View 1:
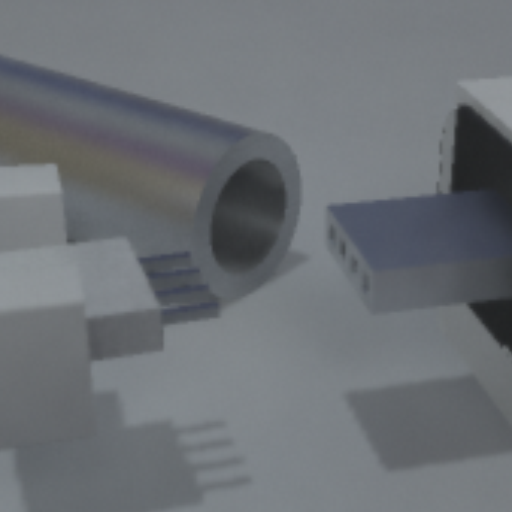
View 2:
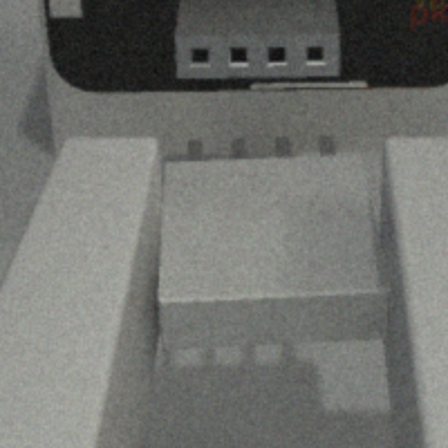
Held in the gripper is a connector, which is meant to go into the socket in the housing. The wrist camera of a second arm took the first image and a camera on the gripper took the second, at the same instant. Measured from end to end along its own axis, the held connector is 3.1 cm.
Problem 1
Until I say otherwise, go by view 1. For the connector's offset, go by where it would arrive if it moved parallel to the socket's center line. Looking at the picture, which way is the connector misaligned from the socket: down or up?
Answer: Down
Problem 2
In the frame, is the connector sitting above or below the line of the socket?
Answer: Below
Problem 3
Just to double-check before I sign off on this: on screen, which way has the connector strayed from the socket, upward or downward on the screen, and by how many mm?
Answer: Downward, 1.2 mm
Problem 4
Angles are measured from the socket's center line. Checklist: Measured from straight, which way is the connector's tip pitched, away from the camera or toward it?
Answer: The tip is pitched 2° away from the camera.
